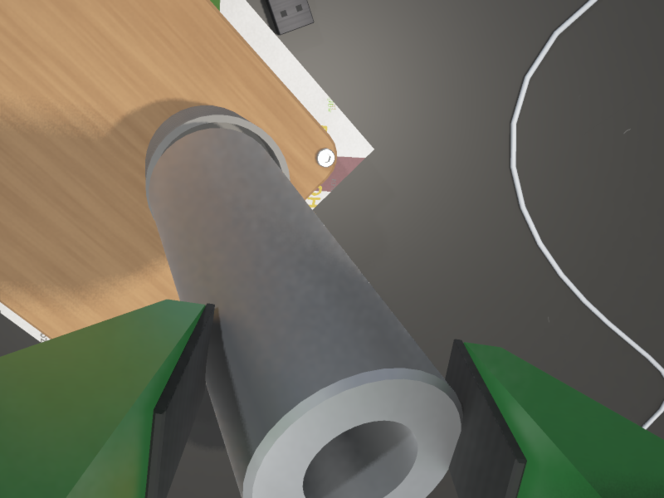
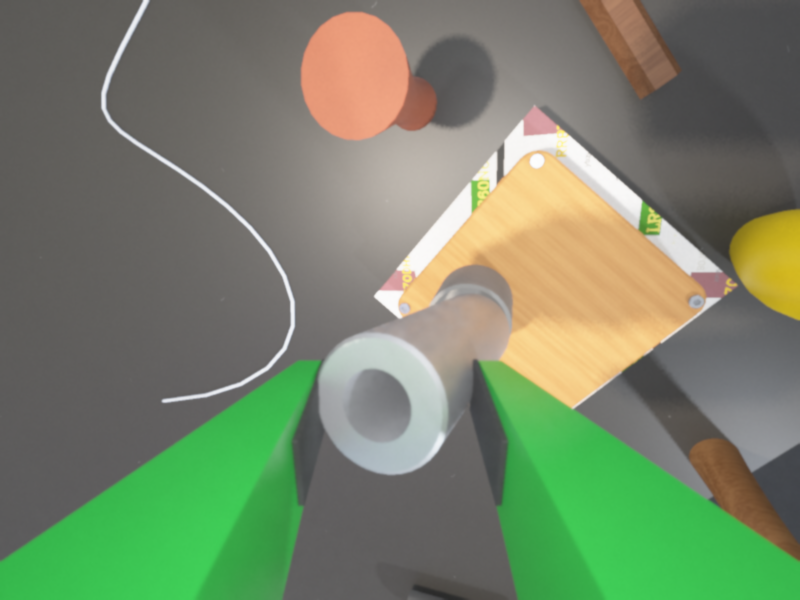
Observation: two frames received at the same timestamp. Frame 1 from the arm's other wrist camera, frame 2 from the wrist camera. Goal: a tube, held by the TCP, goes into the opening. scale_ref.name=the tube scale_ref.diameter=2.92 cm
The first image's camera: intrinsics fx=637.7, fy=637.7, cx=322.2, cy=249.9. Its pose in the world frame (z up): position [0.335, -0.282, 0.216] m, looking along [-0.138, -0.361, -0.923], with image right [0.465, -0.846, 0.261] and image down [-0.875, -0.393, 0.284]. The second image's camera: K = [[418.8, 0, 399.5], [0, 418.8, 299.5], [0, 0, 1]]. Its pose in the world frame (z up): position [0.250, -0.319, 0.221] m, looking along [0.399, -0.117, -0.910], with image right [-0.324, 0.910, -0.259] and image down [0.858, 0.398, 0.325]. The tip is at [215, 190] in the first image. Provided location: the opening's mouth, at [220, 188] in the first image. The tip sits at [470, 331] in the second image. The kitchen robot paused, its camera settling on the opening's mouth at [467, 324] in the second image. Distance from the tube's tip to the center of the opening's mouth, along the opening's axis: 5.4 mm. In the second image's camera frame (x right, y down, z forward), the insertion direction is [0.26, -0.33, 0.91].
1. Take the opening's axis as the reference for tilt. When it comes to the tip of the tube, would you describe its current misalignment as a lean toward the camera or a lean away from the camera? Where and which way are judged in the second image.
Away

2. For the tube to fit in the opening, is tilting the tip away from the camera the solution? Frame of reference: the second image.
No

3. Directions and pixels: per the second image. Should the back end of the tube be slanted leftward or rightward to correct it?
It should be slanted rightward.

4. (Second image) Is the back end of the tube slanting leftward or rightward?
It slants leftward.

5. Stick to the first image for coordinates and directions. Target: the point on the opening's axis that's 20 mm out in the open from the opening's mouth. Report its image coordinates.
[231, 206]

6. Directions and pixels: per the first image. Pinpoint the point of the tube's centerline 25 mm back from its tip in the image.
[242, 242]

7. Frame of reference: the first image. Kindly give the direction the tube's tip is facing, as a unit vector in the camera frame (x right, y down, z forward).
[-0.35, -0.48, 0.80]

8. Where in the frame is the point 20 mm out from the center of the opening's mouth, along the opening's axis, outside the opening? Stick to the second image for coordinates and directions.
[461, 346]

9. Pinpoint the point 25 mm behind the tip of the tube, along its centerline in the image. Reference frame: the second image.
[453, 345]

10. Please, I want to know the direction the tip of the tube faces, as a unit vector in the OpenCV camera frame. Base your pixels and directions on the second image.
[0.38, -0.11, 0.92]

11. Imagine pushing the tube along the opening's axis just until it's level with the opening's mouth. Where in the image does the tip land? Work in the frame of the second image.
[472, 326]

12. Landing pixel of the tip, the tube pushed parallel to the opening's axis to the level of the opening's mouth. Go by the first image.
[212, 185]

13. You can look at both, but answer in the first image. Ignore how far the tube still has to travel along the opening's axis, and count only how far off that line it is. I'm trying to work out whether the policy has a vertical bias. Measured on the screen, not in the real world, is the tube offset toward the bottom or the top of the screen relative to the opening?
Top

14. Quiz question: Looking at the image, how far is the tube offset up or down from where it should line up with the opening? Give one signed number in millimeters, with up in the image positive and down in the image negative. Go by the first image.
+0.6 mm
